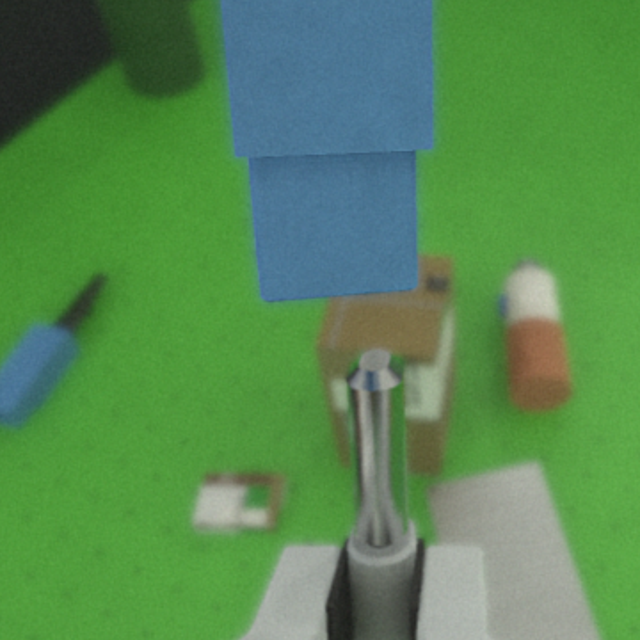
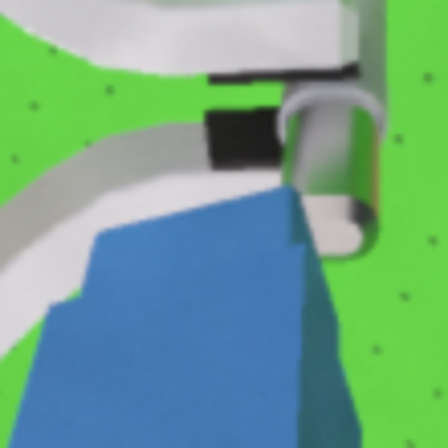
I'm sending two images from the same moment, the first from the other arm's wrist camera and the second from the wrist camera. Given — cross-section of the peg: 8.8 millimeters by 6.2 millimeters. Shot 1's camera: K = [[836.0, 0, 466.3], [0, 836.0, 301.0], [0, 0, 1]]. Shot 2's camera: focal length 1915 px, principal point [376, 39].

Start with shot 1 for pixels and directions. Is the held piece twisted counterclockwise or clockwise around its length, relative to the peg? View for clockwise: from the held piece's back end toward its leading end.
Counterclockwise
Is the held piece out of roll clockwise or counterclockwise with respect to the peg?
Counterclockwise
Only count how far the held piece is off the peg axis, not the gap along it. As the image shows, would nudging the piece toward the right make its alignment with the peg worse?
No
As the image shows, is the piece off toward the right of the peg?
No
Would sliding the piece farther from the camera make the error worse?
No
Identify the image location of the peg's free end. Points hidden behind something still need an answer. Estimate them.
[374, 359]
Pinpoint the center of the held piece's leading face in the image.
[331, 270]
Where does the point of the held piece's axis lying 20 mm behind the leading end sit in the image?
[319, 45]
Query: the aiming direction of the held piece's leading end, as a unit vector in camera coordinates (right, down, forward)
[0.00, 0.94, 0.34]
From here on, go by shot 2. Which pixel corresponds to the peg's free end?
[327, 237]
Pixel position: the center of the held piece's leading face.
[218, 282]
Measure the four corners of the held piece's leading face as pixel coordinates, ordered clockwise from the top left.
[90, 230], [296, 180], [343, 333], [143, 380]
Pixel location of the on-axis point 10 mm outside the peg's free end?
[324, 296]
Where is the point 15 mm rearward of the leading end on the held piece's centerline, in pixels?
[205, 388]
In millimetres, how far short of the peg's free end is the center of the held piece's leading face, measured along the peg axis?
13 mm
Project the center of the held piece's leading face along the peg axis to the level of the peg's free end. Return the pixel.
[230, 207]
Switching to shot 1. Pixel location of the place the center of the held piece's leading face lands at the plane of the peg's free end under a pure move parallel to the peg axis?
[339, 393]
